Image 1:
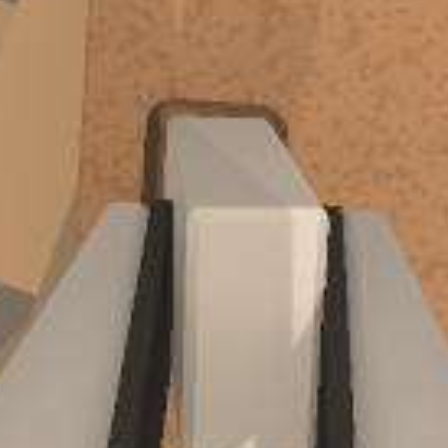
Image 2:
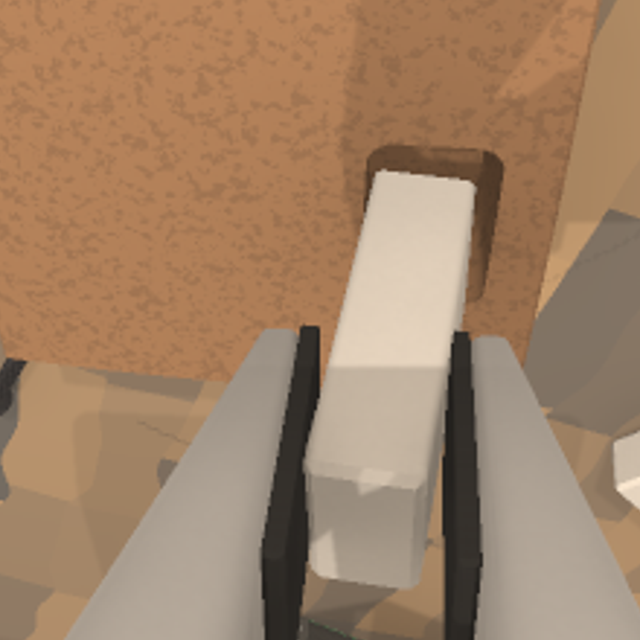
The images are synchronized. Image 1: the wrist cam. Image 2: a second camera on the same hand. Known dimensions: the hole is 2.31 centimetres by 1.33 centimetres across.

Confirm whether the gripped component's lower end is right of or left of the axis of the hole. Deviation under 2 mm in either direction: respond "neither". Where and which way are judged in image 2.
neither

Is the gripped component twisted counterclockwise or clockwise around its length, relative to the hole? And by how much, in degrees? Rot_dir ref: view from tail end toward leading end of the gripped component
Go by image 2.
counterclockwise, 2°

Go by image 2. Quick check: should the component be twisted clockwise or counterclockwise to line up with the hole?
clockwise

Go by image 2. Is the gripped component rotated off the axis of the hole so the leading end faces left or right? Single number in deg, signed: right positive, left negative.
7

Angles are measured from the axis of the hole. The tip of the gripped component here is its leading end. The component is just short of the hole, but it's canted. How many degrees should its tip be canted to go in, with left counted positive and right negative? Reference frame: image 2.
+7°
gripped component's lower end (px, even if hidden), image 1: (215, 216)
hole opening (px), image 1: (209, 219)
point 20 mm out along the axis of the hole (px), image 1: (197, 284)
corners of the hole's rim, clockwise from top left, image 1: (147, 95), (289, 106), (270, 337), (133, 326)
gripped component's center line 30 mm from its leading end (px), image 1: (248, 323)
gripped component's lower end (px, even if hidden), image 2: (422, 239)
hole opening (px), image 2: (428, 230)
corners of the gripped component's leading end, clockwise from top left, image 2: (384, 170), (467, 180), (457, 300), (382, 291)
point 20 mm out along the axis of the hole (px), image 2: (425, 391)
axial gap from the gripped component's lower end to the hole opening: 0.7 mm
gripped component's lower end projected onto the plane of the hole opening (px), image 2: (422, 234)
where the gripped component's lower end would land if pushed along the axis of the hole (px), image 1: (215, 214)
